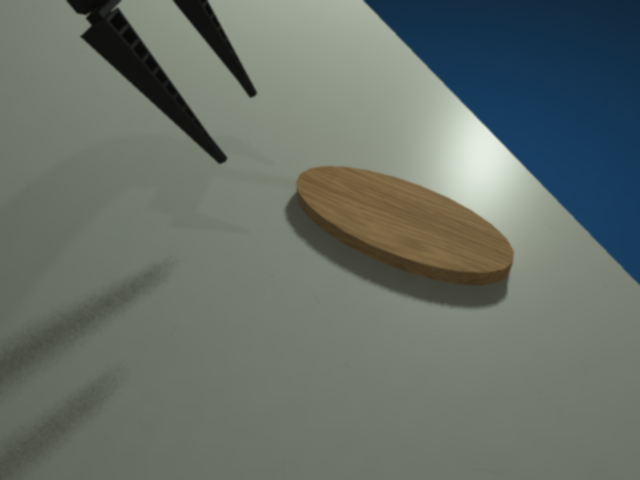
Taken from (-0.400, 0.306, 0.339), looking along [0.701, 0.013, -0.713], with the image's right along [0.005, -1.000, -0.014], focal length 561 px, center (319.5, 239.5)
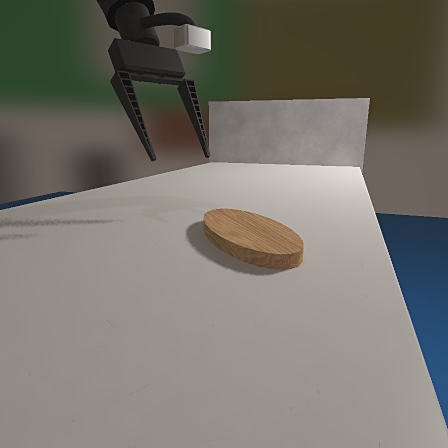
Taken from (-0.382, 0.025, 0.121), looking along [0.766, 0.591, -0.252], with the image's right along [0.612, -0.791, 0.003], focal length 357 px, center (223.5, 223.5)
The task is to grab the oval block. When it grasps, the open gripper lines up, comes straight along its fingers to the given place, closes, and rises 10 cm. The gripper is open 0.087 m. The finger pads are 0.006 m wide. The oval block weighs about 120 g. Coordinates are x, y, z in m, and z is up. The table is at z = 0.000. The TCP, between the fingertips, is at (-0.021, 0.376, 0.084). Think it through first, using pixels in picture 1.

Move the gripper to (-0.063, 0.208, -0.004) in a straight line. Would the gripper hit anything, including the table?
Path of the gripper's tip: (239, 126) to (442, 239)
Height above the table: 0.084 m to -0.004 m
After 0.149 m, a finger hits the oval block at (398, 179).
Answer: Yes.
